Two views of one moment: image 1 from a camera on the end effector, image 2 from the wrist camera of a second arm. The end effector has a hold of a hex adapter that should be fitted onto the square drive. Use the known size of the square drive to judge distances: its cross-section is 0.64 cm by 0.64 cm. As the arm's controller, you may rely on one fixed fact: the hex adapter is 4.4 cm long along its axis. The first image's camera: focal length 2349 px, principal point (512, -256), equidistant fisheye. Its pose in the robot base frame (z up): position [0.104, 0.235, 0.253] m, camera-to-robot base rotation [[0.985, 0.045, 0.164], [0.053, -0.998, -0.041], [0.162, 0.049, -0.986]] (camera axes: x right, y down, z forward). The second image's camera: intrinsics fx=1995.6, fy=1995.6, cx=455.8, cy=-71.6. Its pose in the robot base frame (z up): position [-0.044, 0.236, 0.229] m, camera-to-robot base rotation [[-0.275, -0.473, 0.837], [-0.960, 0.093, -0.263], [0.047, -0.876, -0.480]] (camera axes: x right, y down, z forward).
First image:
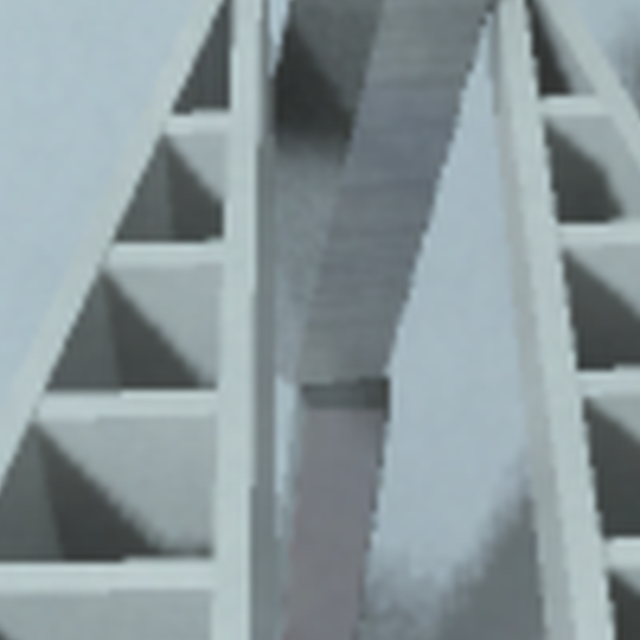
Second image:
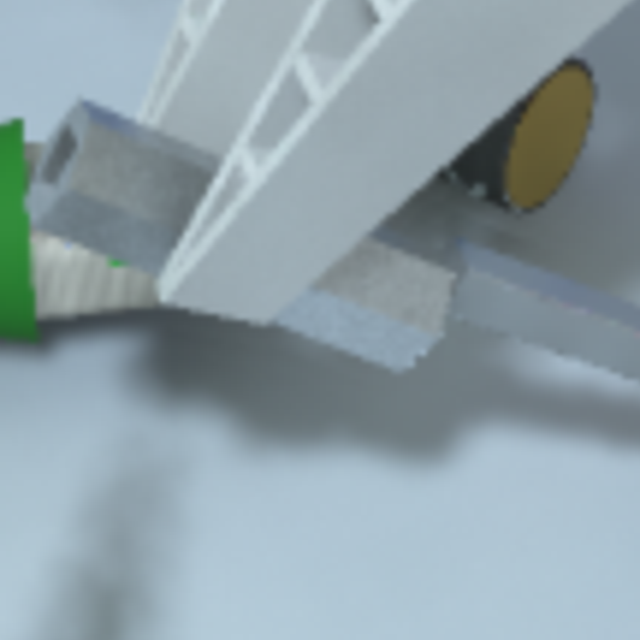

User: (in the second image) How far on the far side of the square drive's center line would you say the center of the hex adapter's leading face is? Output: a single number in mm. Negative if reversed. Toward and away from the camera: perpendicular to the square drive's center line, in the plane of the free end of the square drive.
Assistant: 0
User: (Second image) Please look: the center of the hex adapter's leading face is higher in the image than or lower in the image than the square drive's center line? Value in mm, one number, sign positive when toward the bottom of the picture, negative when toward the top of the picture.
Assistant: 5
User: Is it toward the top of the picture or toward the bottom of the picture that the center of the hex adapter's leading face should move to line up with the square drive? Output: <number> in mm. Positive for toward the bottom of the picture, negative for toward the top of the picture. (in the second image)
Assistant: -5
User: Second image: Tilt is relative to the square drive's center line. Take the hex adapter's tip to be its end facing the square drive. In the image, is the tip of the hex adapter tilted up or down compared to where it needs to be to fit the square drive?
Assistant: down
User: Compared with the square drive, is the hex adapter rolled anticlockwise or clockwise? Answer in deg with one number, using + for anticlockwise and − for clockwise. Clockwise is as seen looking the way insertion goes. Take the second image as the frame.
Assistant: 13
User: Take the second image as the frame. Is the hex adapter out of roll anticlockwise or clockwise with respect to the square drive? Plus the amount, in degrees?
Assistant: 13° anticlockwise
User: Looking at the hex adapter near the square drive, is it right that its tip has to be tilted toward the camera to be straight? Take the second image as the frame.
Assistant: No
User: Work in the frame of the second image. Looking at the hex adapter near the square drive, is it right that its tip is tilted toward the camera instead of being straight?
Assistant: Yes
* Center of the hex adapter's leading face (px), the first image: (314, 321)
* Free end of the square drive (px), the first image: (344, 375)
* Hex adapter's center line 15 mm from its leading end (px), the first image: (349, 176)
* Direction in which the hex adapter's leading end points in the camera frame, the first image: [-0.22, 0.82, 0.53]
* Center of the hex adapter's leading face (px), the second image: (421, 311)
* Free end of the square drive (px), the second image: (445, 273)
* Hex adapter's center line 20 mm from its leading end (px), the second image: (263, 246)
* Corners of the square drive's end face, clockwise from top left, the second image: (452, 234), (468, 269), (437, 313), (422, 277)
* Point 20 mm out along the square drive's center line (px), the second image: (292, 218)
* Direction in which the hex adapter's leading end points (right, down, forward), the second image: [0.82, 0.41, 0.40]
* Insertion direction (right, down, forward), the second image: [0.80, 0.37, 0.47]
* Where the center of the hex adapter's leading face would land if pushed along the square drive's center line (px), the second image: (430, 314)
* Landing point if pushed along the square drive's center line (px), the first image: (312, 332)
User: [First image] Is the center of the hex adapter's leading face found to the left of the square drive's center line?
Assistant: Yes
